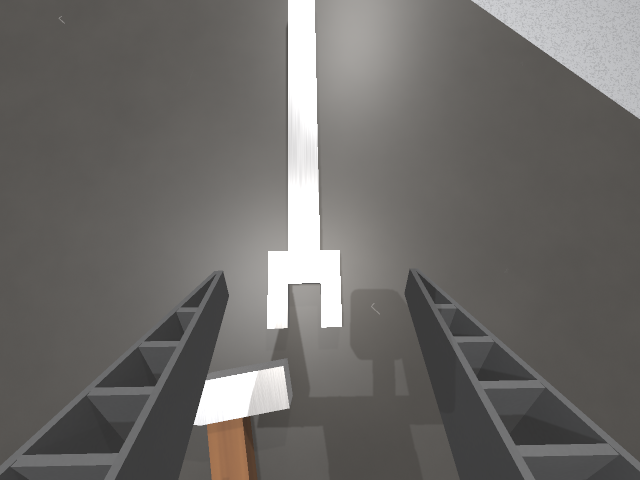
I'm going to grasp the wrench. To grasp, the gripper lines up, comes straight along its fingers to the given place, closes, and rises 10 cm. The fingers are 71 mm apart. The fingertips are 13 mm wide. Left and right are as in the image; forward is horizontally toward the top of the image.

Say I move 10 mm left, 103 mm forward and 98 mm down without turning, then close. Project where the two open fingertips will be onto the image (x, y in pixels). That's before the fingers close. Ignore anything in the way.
[259, 158] and [348, 157]

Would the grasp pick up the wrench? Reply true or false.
true
